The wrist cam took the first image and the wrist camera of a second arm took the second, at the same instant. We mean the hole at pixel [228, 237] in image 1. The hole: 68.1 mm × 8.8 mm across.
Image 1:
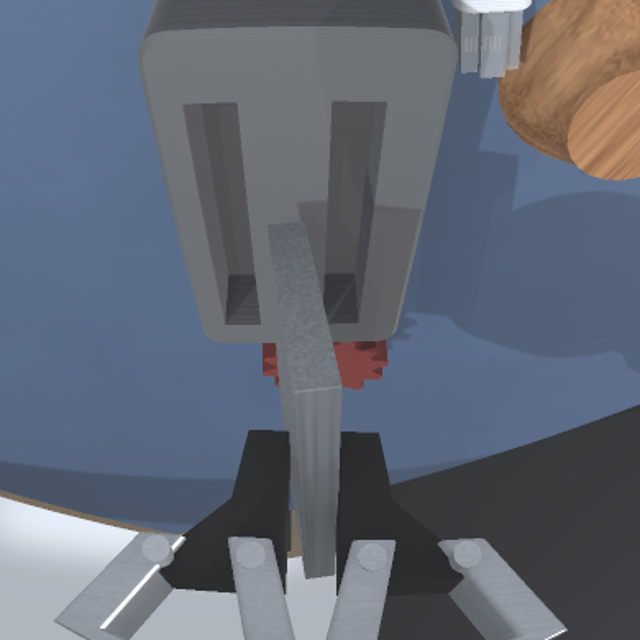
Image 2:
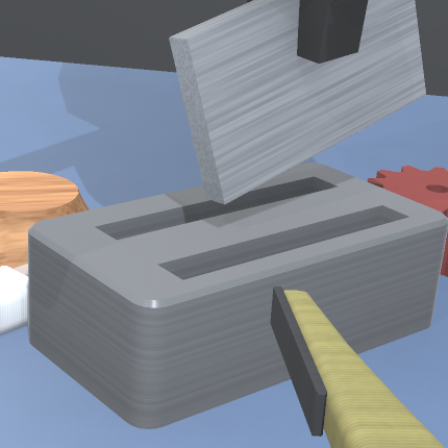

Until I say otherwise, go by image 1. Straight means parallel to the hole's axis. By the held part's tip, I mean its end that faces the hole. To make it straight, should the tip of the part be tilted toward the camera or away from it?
The tip should be tilted 15° toward the camera.
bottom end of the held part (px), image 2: [321, 144]
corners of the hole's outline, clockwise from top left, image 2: [157, 264], [382, 205], [410, 216], [183, 280]
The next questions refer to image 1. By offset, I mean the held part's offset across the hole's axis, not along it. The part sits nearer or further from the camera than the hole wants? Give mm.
Further, 17.8 mm.
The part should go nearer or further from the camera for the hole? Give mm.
Nearer, 17.8 mm.
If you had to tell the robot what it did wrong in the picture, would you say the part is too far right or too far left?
I'd say it's too far right.
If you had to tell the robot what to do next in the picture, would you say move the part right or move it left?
I'd say move it left.
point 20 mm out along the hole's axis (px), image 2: [301, 153]
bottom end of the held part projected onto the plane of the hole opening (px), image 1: [291, 289]
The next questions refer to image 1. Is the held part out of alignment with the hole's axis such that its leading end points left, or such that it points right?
left
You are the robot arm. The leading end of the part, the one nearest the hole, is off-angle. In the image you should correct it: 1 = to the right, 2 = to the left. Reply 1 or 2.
1
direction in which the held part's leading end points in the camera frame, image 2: [0.23, 0.86, 0.46]
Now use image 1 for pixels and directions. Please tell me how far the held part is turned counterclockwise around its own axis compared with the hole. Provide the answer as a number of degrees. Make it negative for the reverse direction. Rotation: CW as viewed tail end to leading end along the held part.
0
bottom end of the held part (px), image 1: [292, 350]
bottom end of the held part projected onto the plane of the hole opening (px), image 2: [314, 206]
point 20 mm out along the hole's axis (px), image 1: [222, 324]
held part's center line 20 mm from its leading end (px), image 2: [307, 63]
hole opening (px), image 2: [292, 239]
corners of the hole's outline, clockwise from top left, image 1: [182, 104], [237, 102], [261, 324], [225, 324]
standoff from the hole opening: 15.5 mm
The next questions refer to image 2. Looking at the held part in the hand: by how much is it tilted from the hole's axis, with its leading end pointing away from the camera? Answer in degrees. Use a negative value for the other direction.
6
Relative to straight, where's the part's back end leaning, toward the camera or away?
It's leaning toward the camera.
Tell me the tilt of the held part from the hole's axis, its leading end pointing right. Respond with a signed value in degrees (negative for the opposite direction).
15
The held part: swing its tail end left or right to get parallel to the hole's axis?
right
